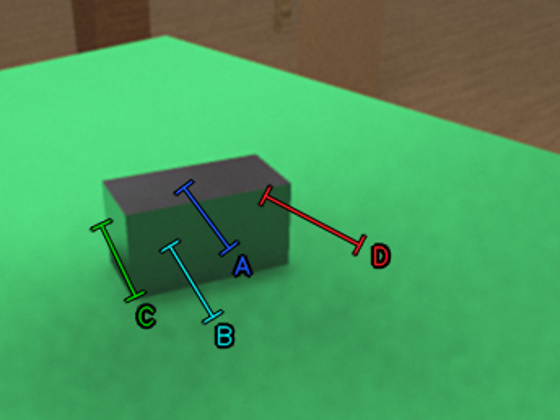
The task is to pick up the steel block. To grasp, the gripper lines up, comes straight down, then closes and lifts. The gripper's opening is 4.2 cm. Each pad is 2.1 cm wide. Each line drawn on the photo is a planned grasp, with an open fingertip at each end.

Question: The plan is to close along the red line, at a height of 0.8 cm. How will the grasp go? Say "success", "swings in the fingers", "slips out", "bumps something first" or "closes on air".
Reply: slips out
